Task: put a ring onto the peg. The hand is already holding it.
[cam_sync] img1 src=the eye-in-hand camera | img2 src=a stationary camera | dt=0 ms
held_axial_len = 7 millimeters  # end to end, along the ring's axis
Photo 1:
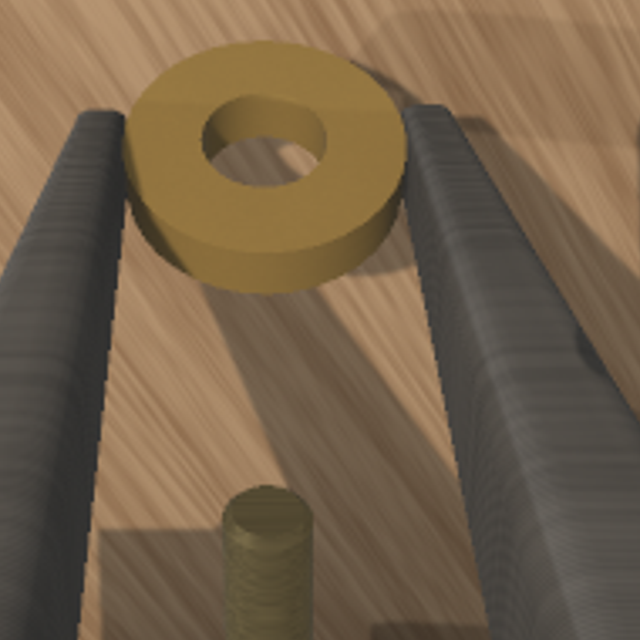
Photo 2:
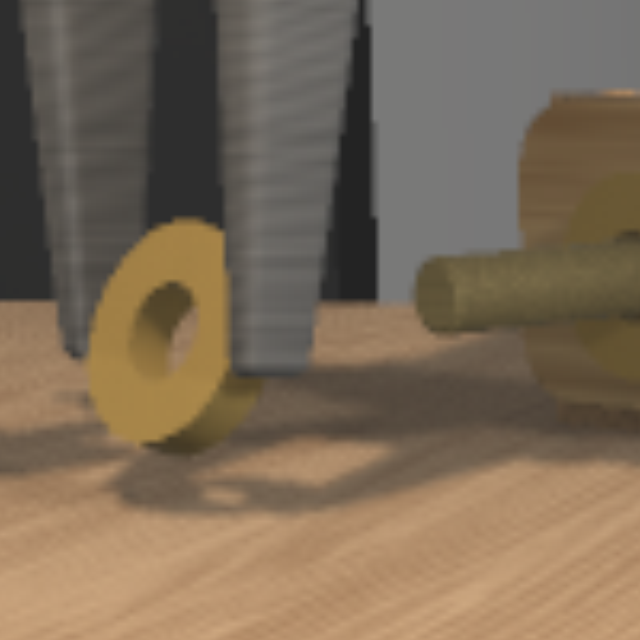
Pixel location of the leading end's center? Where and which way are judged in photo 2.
[202, 347]
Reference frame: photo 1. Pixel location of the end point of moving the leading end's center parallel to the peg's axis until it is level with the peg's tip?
[266, 489]
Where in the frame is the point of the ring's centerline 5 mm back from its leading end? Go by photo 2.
[176, 337]
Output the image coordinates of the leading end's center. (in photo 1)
[264, 182]
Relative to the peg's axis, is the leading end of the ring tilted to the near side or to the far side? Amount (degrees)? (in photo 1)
Far side, 21°
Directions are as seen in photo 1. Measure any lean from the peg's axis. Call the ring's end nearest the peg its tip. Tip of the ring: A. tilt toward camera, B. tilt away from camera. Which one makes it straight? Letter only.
A
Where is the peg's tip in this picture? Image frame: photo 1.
[267, 510]
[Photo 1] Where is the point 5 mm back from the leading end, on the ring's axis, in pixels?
[264, 153]
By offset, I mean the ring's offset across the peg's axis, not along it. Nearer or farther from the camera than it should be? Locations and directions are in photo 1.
farther
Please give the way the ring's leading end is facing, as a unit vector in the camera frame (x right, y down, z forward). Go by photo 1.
[0.03, 0.73, 0.69]
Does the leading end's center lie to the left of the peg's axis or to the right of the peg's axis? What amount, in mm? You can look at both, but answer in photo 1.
0 mm
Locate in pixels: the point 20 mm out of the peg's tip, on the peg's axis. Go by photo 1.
[266, 378]
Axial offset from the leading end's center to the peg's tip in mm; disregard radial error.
44 mm
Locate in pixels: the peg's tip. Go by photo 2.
[434, 297]
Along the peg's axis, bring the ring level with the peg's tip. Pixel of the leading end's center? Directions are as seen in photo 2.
[435, 323]
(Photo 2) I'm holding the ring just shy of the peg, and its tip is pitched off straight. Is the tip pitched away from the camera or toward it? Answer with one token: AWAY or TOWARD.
AWAY
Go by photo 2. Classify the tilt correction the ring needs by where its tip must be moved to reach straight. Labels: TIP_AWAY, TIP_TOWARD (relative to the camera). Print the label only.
TIP_TOWARD
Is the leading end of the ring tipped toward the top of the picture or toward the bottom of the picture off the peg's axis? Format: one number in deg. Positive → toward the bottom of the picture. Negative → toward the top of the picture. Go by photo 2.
+21
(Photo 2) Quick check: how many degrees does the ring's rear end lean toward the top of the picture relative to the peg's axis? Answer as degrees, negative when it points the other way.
+21
